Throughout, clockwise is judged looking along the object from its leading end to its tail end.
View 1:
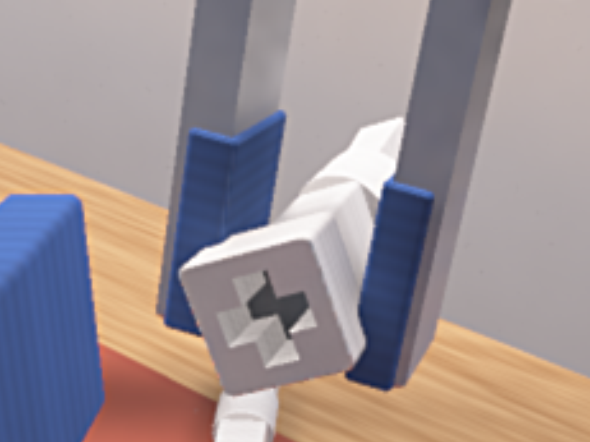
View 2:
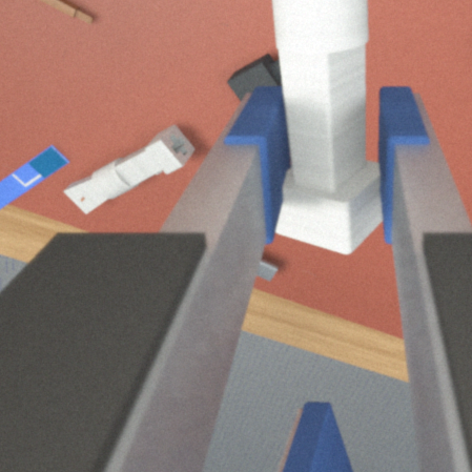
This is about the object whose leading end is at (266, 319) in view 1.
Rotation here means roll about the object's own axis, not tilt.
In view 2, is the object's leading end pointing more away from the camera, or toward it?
Away
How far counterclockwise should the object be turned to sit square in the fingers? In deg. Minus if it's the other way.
-30
